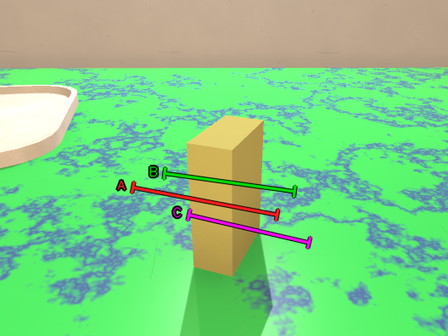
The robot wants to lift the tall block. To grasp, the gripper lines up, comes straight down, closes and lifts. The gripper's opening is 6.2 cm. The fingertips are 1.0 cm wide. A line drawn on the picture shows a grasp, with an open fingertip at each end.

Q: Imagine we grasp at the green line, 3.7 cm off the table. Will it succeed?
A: Yes
